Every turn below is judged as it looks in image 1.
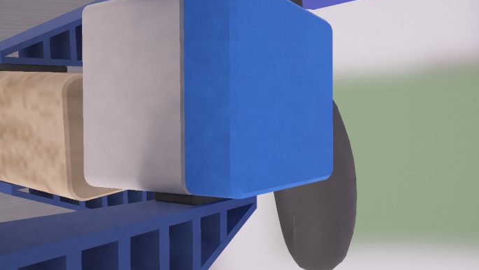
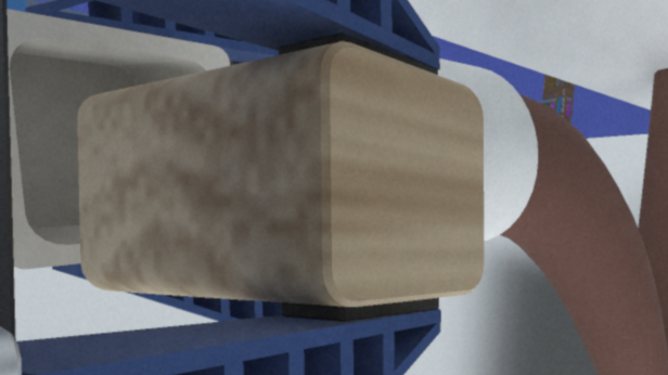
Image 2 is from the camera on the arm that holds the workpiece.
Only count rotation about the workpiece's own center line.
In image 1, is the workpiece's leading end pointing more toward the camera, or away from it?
toward
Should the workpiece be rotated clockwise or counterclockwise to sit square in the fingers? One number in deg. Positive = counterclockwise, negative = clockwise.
0.0
